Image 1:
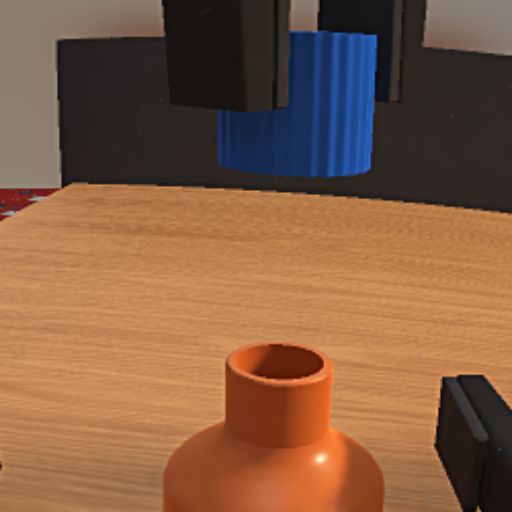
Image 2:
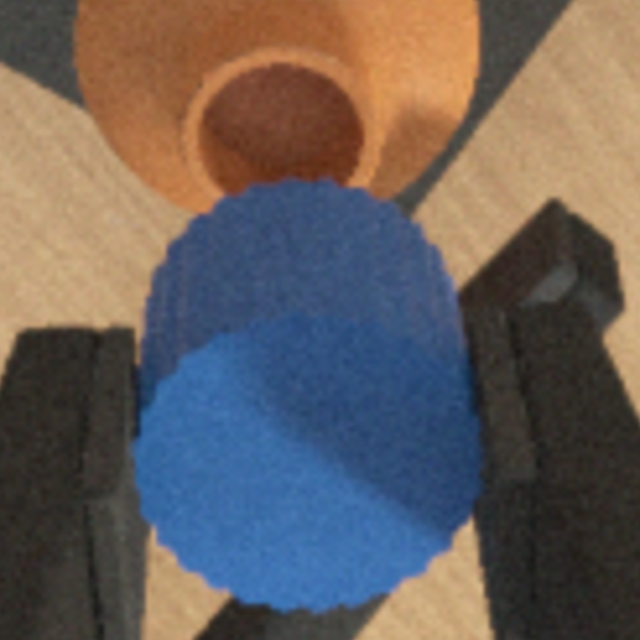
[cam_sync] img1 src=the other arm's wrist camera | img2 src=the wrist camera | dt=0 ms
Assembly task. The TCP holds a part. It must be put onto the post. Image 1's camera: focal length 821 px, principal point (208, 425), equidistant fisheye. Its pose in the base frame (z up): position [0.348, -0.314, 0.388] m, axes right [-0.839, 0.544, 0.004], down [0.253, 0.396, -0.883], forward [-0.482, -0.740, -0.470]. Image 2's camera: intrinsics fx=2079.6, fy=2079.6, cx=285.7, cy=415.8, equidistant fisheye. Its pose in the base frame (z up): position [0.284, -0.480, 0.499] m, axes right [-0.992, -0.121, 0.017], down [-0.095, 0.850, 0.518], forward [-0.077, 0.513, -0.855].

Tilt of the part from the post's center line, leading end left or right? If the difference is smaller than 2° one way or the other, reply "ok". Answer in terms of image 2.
ok
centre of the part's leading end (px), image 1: (293, 162)
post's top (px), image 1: (279, 361)
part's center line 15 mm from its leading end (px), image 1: (296, 62)
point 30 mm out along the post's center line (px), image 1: (286, 175)
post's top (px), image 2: (280, 140)
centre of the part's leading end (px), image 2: (301, 321)
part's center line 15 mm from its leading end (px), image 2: (306, 430)
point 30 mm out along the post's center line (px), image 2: (286, 305)
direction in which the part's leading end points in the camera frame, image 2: [-0.02, -0.52, 0.85]
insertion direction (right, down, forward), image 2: [-0.02, -0.52, 0.85]
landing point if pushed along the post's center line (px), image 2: (292, 142)
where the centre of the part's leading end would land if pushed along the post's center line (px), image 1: (285, 360)
